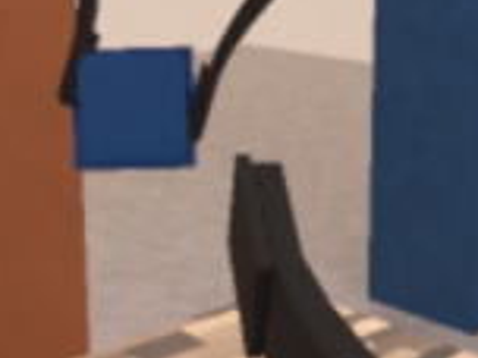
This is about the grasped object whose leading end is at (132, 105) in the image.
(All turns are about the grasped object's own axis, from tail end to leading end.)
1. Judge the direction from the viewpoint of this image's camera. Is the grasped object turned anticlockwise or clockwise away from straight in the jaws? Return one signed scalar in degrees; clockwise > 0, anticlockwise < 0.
-18.0
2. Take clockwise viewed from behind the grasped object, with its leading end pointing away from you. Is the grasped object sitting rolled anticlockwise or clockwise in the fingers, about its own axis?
Clockwise
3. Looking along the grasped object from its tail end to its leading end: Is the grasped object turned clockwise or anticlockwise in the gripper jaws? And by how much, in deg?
18.0° clockwise
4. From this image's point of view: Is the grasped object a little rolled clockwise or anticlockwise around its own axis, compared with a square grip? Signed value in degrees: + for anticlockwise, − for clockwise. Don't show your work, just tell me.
+18.0
